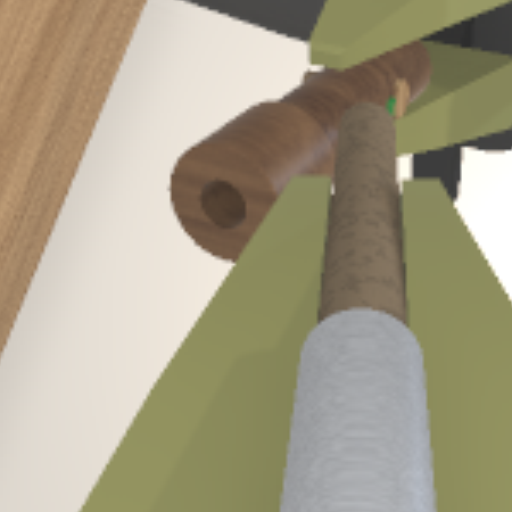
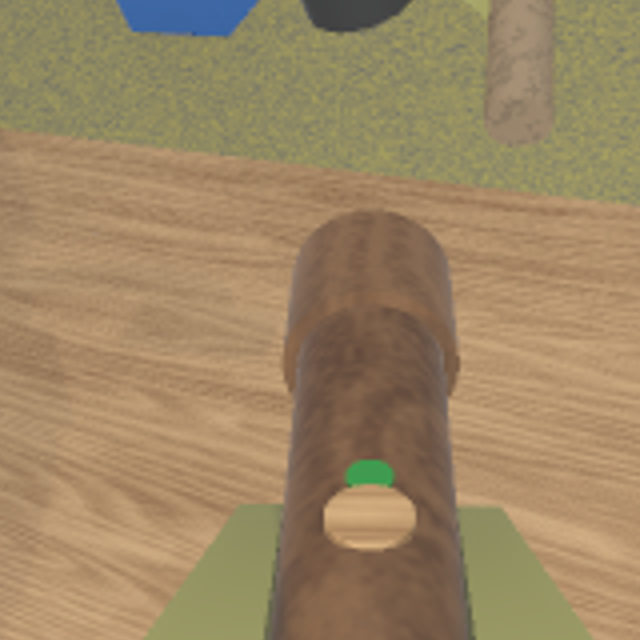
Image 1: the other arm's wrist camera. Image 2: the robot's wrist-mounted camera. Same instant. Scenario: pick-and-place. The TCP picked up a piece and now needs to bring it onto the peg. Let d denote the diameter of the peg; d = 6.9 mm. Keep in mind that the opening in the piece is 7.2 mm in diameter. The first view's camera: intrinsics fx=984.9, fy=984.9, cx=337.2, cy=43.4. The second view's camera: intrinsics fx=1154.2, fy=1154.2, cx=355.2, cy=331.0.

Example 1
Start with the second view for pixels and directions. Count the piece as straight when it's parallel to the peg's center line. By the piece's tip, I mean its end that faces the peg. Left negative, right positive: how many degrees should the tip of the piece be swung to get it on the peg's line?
5°
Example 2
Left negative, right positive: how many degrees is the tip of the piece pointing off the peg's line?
-5°
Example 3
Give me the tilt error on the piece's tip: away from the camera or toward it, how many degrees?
Away from the camera, 23°
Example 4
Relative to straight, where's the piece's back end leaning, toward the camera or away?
It's leaning toward the camera.
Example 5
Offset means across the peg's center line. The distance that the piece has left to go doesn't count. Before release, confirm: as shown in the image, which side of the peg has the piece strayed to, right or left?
Left
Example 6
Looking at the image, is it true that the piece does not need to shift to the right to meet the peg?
No
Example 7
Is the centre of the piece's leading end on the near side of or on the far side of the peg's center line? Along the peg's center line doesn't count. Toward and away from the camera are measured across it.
Far side
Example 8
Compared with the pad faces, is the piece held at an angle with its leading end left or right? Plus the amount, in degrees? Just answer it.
0 degrees
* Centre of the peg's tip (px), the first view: [367, 129]
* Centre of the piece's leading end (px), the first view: [223, 204]
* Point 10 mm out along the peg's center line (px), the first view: [367, 104]
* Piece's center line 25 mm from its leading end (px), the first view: [306, 136]
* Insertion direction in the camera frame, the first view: [-0.04, 0.25, -0.97]
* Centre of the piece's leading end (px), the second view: [371, 279]
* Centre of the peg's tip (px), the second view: [518, 122]
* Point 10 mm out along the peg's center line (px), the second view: [516, 198]
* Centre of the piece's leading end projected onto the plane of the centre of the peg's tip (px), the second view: [376, 231]
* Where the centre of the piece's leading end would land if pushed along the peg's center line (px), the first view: [214, 226]
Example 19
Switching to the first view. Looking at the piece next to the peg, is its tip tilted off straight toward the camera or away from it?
Its tip is tilted off away from the camera.
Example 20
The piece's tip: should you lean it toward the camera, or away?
toward
